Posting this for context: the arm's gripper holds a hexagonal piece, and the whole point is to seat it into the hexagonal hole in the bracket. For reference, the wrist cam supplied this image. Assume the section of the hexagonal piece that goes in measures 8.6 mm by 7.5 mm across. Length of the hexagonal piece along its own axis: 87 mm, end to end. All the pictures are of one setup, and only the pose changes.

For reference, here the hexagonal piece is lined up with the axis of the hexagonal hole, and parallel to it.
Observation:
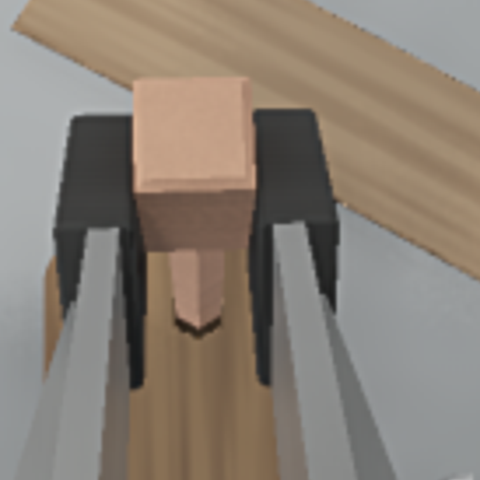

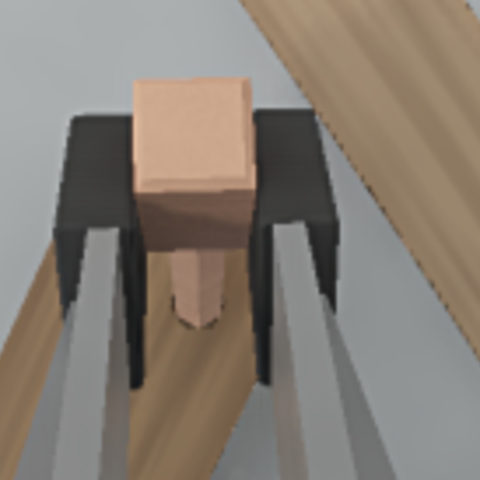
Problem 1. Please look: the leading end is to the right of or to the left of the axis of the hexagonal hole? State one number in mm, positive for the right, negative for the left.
+0.3
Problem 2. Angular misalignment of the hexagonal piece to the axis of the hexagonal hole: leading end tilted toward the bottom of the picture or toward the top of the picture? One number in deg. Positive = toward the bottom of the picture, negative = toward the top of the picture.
+13

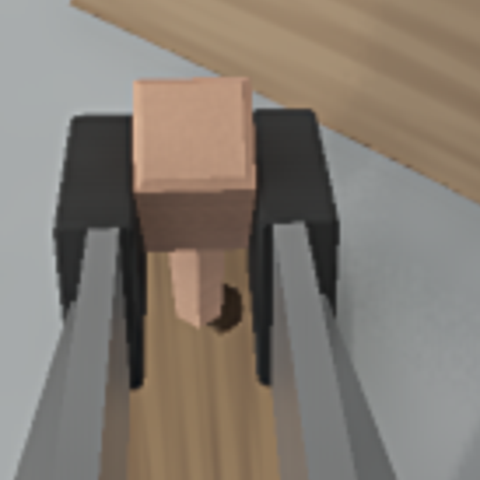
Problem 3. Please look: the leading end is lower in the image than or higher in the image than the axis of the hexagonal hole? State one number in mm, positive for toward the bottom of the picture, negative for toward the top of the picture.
-1.3
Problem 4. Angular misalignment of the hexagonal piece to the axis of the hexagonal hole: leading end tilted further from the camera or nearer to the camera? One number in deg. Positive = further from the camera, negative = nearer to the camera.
+25

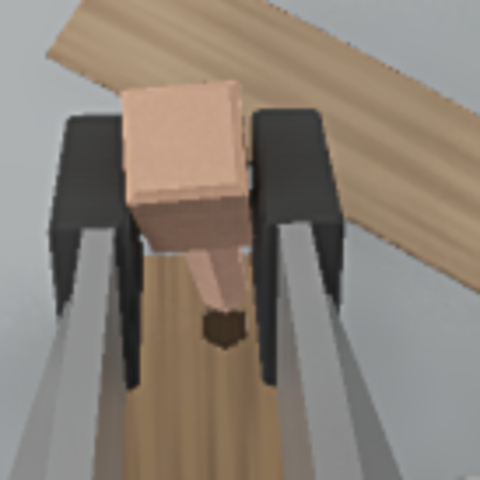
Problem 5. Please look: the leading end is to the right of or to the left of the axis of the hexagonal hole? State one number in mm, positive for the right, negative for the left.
-0.5
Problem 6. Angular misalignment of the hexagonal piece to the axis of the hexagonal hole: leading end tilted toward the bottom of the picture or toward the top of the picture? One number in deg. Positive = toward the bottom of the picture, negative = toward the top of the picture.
-3

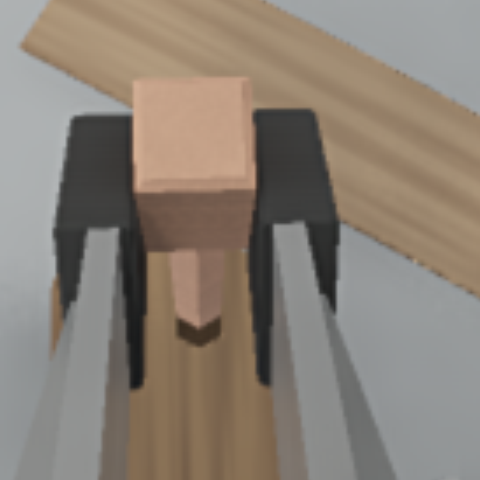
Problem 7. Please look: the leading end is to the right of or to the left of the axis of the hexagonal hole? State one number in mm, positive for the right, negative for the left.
0.0
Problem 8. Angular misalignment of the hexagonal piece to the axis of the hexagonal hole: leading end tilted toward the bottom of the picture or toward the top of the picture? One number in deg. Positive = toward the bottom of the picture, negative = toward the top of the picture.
0
